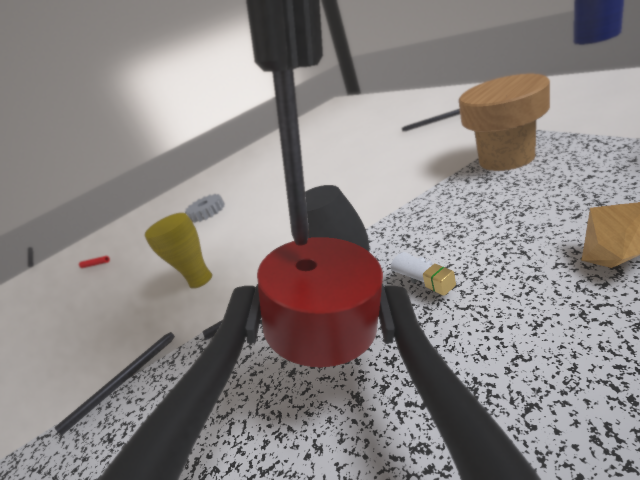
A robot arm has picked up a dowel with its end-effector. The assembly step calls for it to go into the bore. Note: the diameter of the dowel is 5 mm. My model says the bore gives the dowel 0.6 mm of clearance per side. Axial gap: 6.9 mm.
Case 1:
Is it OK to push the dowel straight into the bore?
Not yet. Swing the dowel's rear end 4° to the right and 5° nearer to the camera, pivoting on its tip. Shift the dowel 1.2 mm to the right and 0.9 mm nearer to the camera. Then guide it straight in.
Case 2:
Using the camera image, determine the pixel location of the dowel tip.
(301, 242)
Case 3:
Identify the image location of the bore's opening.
(306, 264)
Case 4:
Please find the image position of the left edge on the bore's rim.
(295, 264)
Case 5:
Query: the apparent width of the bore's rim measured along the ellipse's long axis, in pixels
21 px
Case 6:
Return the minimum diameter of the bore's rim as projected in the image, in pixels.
12 px
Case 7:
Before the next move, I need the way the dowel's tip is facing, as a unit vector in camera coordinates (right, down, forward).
[0.07, 0.89, 0.45]
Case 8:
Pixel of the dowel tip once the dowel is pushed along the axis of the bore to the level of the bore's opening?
(301, 262)
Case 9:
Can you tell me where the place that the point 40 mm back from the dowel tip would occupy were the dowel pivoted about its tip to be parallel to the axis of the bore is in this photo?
(296, 94)
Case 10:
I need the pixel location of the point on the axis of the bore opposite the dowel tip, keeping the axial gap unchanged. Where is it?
(305, 244)
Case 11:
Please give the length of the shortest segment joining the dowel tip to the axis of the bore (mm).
1.5 mm
